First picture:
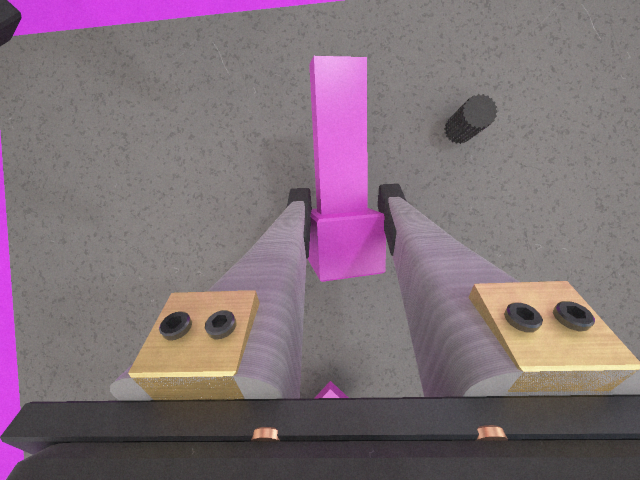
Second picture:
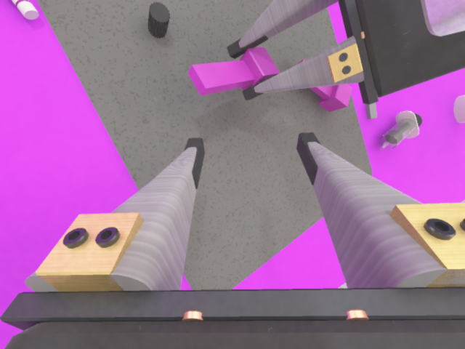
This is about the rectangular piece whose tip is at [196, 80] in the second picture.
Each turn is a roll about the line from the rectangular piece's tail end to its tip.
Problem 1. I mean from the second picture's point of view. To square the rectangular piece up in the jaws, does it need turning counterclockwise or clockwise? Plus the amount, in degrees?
Clockwise, 15 deg
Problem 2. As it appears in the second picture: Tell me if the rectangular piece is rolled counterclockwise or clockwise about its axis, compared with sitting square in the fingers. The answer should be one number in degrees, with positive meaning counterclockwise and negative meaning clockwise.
15
